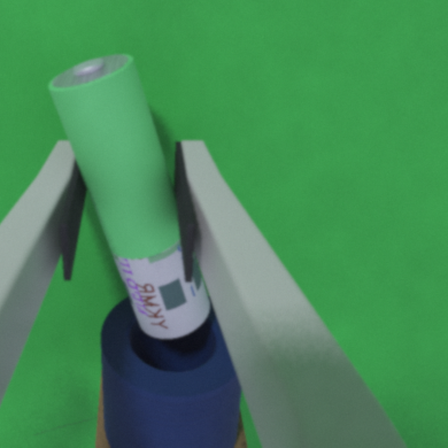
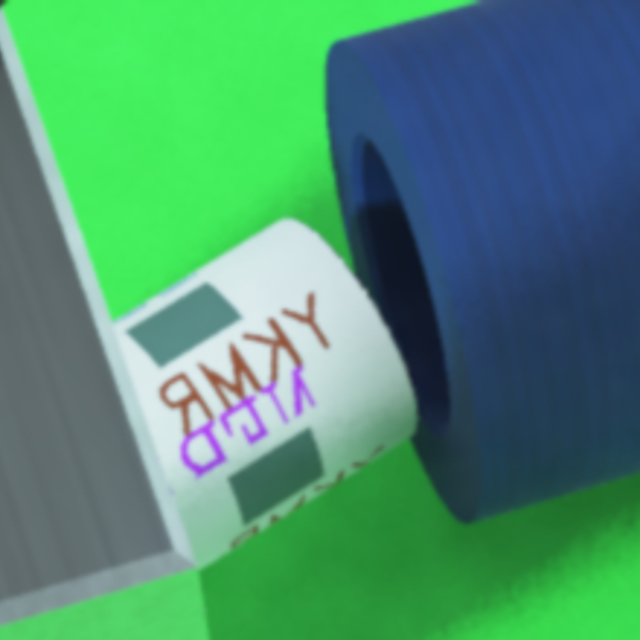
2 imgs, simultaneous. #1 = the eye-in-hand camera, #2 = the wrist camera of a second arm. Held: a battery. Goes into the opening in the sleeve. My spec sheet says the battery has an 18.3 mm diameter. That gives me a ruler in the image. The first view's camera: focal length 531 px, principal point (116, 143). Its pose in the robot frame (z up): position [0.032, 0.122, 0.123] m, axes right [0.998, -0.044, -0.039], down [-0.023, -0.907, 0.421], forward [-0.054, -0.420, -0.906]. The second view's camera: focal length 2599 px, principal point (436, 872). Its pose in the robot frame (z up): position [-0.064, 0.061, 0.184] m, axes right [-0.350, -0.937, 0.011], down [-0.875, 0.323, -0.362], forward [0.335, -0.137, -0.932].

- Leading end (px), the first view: (174, 311)
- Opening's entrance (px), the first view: (172, 335)
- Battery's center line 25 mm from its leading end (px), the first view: (145, 230)
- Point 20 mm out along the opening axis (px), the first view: (174, 269)
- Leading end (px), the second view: (349, 327)
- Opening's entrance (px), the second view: (399, 288)
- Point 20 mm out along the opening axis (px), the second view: (135, 363)
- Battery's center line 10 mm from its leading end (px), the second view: (237, 396)
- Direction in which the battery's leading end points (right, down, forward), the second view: [0.81, -0.55, 0.20]
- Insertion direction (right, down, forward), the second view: [0.95, -0.30, 0.13]
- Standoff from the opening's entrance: 3.8 mm
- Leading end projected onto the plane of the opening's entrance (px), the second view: (397, 313)
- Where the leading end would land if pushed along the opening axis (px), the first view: (173, 323)

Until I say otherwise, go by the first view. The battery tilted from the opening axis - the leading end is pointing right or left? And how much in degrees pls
17° right

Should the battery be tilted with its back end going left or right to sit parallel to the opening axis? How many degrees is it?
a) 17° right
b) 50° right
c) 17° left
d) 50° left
a

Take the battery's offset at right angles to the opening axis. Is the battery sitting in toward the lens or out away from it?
out
